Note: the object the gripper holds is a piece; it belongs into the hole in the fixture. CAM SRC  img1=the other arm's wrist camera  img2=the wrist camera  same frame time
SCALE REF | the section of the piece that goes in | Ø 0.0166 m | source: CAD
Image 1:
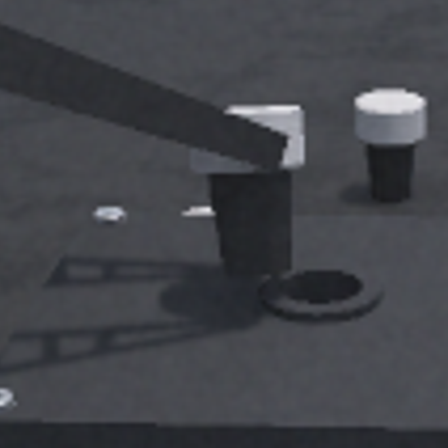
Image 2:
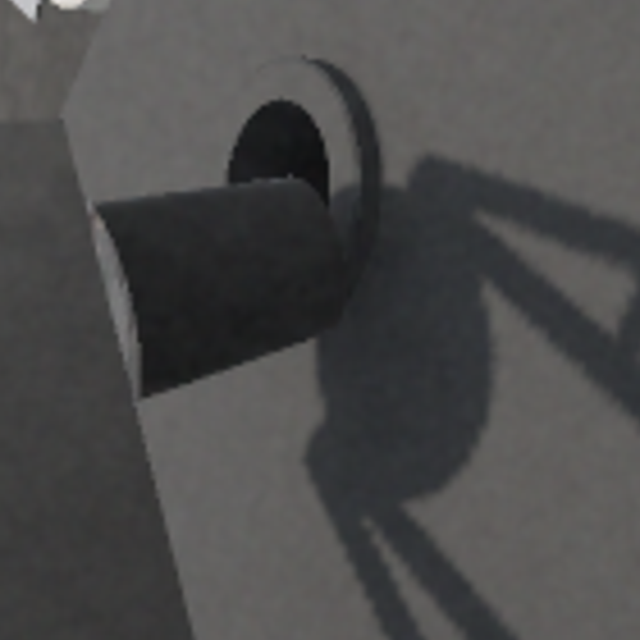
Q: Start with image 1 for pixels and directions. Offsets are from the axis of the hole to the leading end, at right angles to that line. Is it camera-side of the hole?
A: Yes.
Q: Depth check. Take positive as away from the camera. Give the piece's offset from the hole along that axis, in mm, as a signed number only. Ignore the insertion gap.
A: -1.3
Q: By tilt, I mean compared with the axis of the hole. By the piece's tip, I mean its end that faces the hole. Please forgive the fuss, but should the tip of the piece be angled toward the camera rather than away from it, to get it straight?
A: No
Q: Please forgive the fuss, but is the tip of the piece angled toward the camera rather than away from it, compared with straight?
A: Yes
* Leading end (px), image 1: [257, 272]
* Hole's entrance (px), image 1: [321, 286]
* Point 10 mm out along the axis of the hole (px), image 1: [319, 241]
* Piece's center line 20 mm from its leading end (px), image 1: [248, 173]
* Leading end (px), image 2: [305, 256]
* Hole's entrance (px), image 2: [274, 193]
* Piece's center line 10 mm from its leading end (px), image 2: [202, 281]
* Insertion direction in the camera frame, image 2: [0.89, 0.11, 0.45]
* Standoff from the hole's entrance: 0.43 cm
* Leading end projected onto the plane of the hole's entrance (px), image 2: [346, 257]
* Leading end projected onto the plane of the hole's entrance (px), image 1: [259, 291]
